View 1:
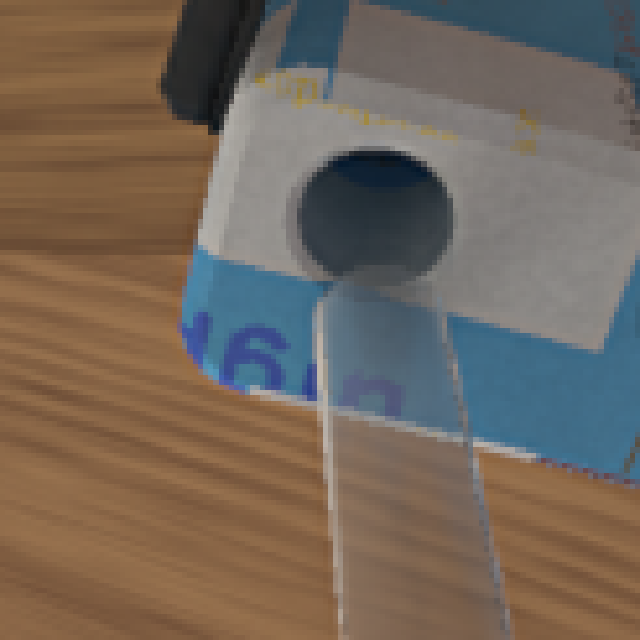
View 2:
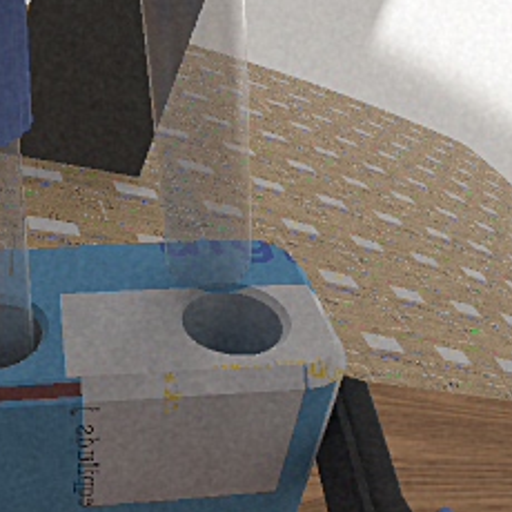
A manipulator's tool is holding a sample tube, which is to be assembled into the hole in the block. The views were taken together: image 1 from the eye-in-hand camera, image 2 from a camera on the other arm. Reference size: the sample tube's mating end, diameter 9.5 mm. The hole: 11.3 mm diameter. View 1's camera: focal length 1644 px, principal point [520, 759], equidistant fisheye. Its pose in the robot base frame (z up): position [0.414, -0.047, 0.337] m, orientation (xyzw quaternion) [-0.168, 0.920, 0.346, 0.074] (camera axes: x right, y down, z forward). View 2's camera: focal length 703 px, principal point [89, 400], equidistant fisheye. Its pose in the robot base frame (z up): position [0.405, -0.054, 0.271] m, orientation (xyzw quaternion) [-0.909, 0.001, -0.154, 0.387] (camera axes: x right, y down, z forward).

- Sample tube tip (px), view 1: [378, 316]
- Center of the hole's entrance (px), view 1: [375, 224]
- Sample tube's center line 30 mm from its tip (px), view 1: [418, 583]
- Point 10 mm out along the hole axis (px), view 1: [368, 287]
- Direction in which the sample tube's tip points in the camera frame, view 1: [-0.14, -0.72, 0.68]
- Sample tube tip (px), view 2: [208, 266]
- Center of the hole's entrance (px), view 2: [233, 316]
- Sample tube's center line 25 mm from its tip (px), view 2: [196, 51]
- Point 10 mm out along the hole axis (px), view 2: [245, 238]
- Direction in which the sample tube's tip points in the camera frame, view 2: [0.13, 0.70, 0.70]
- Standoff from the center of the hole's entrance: 2.7 mm
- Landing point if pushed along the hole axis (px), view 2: [205, 286]
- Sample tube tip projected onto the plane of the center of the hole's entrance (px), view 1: [380, 298]

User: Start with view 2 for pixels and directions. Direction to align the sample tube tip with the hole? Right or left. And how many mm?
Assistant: Right, 3.5 mm

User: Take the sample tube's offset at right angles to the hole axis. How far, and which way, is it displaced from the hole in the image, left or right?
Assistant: 3.5 mm left

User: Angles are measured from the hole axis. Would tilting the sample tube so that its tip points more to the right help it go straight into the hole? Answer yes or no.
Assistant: no

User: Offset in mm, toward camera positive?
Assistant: -4.9 mm
